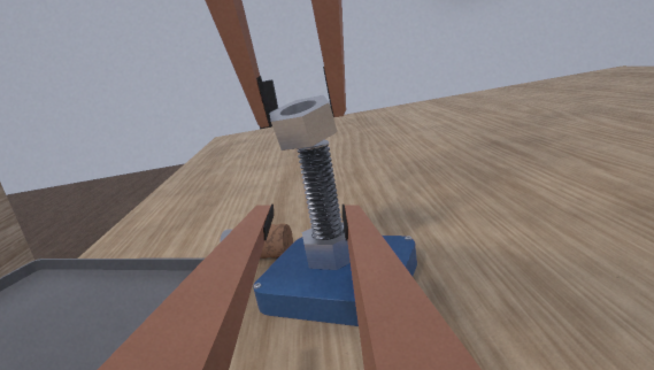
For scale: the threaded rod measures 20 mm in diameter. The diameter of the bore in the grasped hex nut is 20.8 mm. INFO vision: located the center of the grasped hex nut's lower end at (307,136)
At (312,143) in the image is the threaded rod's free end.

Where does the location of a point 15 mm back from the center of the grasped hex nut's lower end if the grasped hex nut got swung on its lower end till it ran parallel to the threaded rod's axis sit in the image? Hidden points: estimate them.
(302,109)
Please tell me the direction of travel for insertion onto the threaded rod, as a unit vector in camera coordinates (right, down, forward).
[0.16, 0.93, 0.32]
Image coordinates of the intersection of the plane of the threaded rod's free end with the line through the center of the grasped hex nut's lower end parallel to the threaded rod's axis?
(309,146)
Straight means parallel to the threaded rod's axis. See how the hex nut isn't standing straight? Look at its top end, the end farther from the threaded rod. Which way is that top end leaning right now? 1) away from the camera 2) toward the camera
2
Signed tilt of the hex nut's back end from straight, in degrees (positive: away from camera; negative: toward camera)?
-9°
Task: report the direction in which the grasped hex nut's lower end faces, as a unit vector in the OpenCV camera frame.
[0.28, 0.84, 0.46]
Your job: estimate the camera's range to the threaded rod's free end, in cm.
24.1 cm
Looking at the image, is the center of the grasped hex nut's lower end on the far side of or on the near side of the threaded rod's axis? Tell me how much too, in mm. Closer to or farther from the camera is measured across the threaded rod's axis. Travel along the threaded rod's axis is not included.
Unclear from this view: probably between 15 mm to the near side and 0 mm. I'd look again from closer, or from another side.
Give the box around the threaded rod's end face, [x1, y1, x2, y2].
[297, 139, 327, 147]
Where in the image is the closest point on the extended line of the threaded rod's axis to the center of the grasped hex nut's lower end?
(310,133)
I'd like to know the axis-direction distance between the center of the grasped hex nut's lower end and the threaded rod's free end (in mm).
6 mm
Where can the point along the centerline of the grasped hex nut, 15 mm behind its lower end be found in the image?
(299,111)
